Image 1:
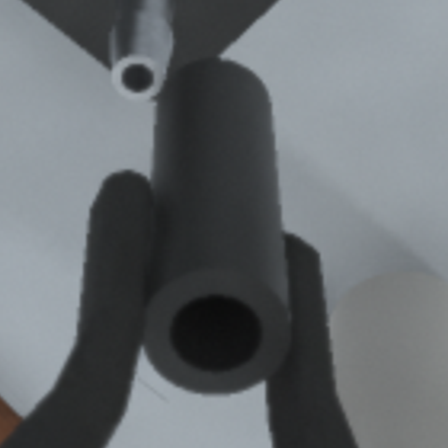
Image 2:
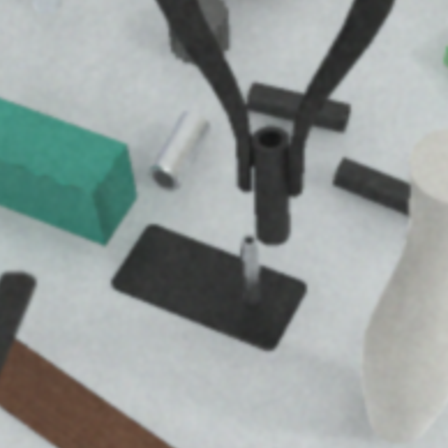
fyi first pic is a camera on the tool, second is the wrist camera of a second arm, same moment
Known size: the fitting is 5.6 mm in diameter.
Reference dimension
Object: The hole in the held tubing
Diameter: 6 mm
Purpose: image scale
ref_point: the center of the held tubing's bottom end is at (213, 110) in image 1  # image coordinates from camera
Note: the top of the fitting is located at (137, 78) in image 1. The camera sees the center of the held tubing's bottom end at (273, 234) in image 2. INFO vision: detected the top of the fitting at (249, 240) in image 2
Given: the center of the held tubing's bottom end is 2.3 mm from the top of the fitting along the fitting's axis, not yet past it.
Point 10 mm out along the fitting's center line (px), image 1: (130, 141)
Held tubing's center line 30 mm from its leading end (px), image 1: (215, 302)
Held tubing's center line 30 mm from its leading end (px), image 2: (270, 151)
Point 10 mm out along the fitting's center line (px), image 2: (248, 217)
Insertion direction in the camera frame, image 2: [0.01, 0.44, 0.90]
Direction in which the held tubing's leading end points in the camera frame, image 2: [0.02, 0.53, 0.85]
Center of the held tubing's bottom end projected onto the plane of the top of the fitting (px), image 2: (273, 239)
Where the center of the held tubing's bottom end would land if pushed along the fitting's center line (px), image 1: (214, 96)
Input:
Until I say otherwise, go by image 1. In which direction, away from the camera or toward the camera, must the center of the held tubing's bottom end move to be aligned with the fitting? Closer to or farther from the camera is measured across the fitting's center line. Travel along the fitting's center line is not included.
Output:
Toward
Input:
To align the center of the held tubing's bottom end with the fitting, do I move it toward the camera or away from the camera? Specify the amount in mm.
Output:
Toward, 1.3 mm
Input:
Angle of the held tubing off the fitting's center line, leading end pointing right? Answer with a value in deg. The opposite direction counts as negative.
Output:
-1
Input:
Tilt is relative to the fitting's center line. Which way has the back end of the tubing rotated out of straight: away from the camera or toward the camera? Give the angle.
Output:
Toward the camera, 6°
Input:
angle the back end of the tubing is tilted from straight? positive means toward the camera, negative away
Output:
+6°
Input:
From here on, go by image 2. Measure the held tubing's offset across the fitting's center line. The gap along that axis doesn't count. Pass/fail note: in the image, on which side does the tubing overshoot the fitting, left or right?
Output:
Right
